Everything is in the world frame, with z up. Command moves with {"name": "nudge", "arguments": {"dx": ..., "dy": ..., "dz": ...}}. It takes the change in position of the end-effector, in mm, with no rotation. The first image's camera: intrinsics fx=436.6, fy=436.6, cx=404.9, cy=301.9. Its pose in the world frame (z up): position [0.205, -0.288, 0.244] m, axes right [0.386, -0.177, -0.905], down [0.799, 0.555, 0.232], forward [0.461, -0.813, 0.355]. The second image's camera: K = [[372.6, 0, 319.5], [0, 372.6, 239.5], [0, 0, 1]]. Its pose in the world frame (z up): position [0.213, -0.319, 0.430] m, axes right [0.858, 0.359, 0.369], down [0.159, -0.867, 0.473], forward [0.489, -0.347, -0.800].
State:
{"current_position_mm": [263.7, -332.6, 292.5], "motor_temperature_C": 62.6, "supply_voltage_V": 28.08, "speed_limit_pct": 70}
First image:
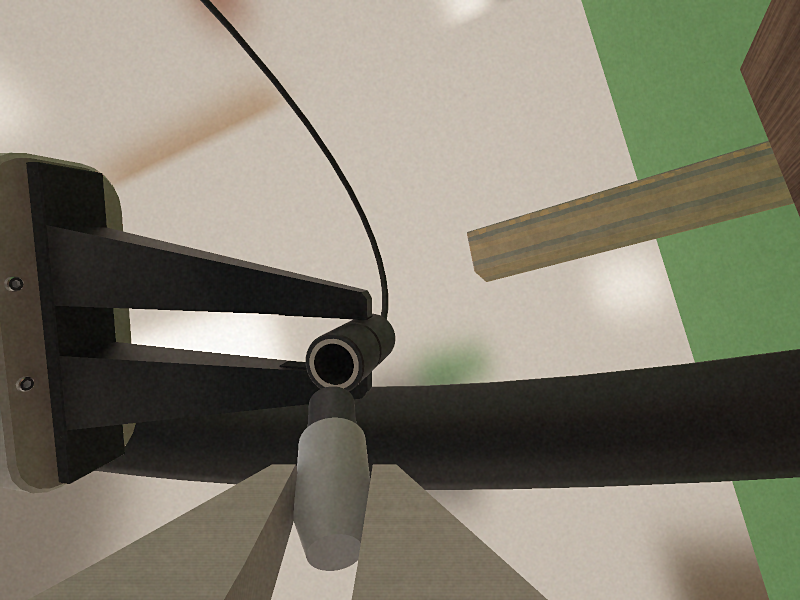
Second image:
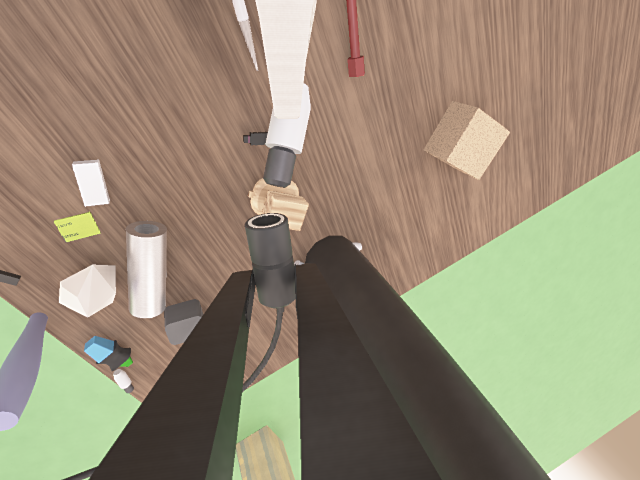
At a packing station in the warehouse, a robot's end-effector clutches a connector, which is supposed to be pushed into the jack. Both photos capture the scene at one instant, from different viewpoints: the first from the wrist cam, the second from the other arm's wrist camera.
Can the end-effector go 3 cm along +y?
{"name": "nudge", "arguments": {"dx": 0.0, "dy": 30.0, "dz": 0.0}}
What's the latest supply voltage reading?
28.08 V
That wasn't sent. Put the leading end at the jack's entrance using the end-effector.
{"name": "nudge", "arguments": {"dx": -0.6, "dy": -13.1, "dz": 3.9}}
